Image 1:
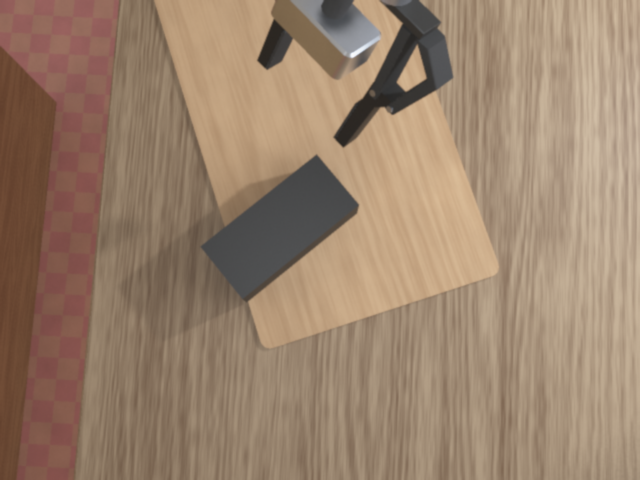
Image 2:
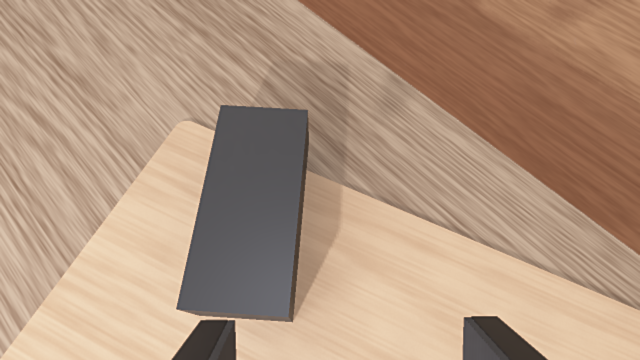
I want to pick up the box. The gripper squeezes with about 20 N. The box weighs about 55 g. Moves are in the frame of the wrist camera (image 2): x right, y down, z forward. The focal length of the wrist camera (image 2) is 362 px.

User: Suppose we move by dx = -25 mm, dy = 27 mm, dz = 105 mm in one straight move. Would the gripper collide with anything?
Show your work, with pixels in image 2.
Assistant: Path of the gripper's tip: (349, 344) to (293, 308)
Height above the table: 94 mm to -13 mm
After 62 mm, a finger hits the box at (234, 313).
Answer: Yes
